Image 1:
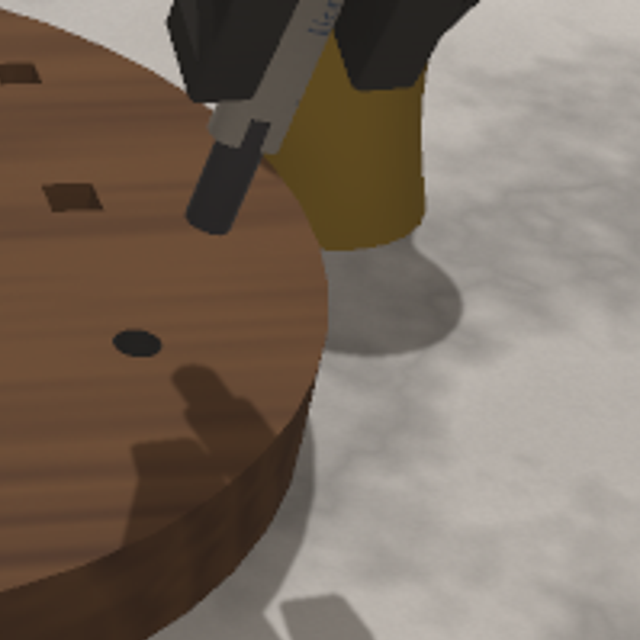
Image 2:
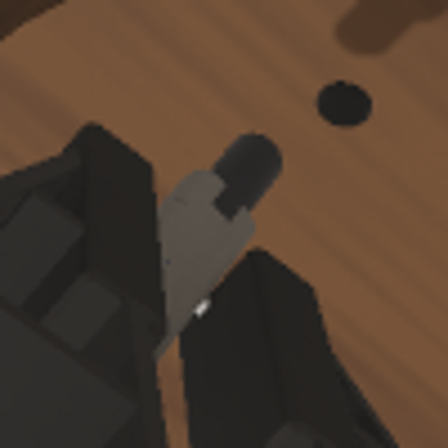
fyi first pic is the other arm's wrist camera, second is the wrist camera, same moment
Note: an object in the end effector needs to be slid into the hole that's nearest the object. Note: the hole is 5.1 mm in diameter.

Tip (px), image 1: x=206, y=222
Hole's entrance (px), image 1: x=137, y=343
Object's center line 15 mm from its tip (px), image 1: x=266, y=82
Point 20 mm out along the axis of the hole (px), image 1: x=165, y=165
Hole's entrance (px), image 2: x=344, y=104
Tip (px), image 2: x=256, y=157
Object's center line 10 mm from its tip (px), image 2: x=212, y=213
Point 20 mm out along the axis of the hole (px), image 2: x=305, y=247
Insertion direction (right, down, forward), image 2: [0.26, -0.65, 0.71]
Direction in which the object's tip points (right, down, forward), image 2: [0.43, -0.50, 0.76]
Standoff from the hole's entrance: 12.5 mm
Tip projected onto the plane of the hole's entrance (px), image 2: x=283, y=73
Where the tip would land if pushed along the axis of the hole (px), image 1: x=187, y=330
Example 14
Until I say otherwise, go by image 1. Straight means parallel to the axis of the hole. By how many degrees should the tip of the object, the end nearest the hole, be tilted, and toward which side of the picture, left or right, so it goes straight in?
12° to the right
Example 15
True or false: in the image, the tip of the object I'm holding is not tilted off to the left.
False
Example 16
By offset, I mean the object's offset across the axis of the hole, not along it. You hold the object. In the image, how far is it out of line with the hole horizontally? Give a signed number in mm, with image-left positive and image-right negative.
-4.8 mm
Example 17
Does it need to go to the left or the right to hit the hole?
left
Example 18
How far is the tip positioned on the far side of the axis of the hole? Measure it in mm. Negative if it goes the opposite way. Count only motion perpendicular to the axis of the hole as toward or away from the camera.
3.8
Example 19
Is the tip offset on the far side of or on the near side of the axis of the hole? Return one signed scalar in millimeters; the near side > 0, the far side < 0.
-3.8
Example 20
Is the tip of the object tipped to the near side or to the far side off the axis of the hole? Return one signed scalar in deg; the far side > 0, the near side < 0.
-5
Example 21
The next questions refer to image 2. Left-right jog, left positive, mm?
-5.9 mm
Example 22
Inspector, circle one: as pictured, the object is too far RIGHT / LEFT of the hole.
Left
